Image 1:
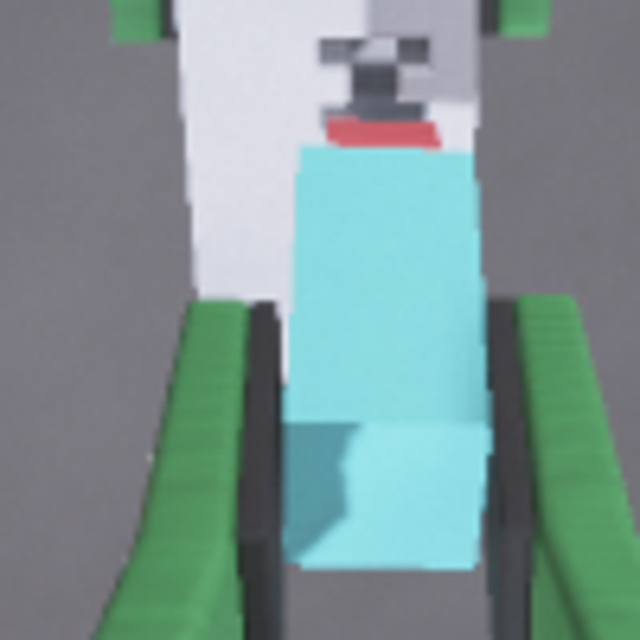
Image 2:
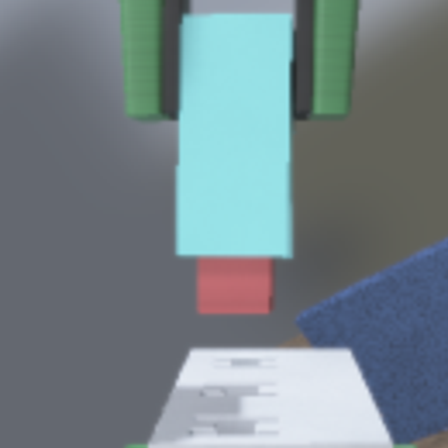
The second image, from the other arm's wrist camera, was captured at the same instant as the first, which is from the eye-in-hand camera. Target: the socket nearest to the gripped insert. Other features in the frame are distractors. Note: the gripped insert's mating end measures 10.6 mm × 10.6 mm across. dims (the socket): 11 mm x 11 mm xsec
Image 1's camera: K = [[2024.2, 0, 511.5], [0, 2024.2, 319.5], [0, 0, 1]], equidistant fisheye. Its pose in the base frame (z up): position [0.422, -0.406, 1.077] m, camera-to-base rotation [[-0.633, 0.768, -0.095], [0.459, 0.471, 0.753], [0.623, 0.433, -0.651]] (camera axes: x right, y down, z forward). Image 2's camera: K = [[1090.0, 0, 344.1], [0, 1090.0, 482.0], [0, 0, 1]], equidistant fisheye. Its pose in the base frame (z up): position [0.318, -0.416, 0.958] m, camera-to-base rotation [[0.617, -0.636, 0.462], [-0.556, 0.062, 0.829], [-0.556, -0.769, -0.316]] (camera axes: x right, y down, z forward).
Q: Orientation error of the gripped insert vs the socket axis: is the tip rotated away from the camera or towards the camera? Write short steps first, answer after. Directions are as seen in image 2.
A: If it were straight, the gripped insert would be seen about 83° from end-on
It's seen about 88° from end-on
Its rear end leans 88 - 83 = 5° away from the camera, so its tip points towards the camera
Answer: towards

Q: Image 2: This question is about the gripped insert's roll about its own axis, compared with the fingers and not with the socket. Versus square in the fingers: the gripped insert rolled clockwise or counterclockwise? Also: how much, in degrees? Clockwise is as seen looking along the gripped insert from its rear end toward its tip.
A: 3° clockwise

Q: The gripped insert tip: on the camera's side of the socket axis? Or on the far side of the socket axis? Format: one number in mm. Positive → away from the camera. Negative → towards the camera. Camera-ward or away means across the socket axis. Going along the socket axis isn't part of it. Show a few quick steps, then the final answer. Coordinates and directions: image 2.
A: Image 2: tip at [236, 312], socket at [241, 388]
Image 1: tip at [380, 163], socket at [372, 87]
Let g be the gap along the axis, d the offset away from image 2's camera, and s the offset to the right in image 2
s ≈ -0.6 mm
In image 2 it looks 11.5 mm out along the axis: 0.98 g + 0.19 d = 11.5
In image 1 it looks 7.3 mm out along the axis: 0.5 g + 0.87 d + 0.03 s = 7.3
Solving: g = 11.4 mm, d = 1.9 mm
Answer: 1.9
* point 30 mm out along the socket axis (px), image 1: [374, 257]
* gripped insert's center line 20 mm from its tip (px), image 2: [238, 182]
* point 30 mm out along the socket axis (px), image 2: [241, 191]
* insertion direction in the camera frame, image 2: [-0.01, 0.96, 0.27]
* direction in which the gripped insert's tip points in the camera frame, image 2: [-0.01, 0.98, 0.19]
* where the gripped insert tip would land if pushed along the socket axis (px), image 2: [237, 386]
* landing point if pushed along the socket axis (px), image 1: [379, 103]
